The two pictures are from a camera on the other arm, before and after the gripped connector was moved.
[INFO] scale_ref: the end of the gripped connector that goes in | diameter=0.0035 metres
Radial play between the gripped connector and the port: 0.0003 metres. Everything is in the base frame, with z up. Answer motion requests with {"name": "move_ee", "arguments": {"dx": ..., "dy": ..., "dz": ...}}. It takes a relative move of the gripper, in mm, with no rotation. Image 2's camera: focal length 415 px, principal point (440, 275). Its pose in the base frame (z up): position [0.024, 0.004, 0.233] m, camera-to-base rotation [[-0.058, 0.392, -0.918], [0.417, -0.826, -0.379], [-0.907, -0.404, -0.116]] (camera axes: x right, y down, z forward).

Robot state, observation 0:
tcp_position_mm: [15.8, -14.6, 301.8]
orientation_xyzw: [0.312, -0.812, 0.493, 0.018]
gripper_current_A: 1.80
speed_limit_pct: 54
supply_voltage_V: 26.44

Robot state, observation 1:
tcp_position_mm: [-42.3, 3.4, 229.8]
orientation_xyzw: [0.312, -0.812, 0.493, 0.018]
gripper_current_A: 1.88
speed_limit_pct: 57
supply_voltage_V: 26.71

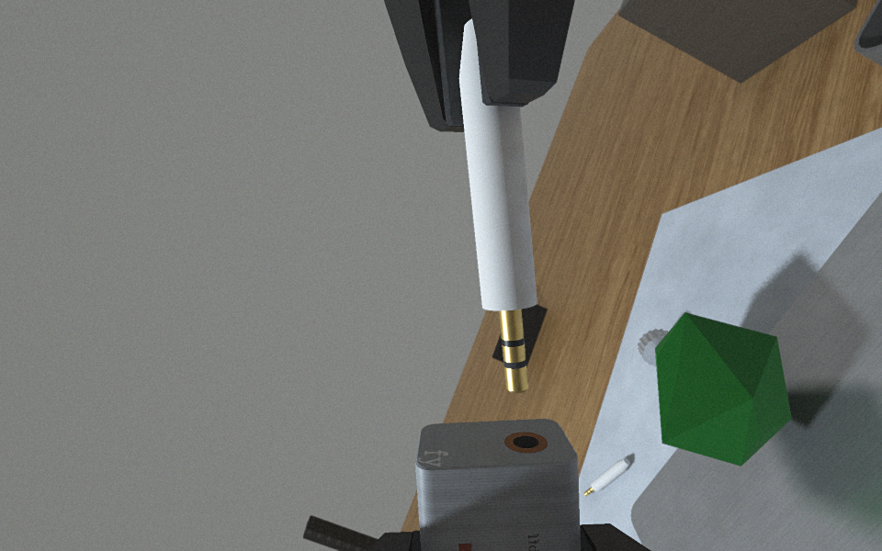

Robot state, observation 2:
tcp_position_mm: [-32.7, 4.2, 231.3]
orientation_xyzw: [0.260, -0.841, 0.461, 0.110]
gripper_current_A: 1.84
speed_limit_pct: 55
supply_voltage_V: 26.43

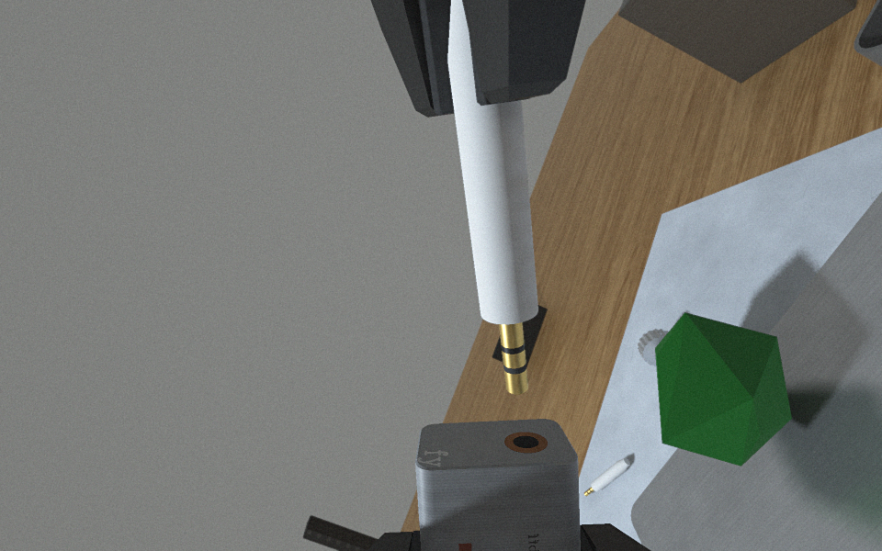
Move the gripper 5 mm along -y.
{"name": "move_ee", "arguments": {"dx": 0.0, "dy": -5.0, "dz": 0.0}}
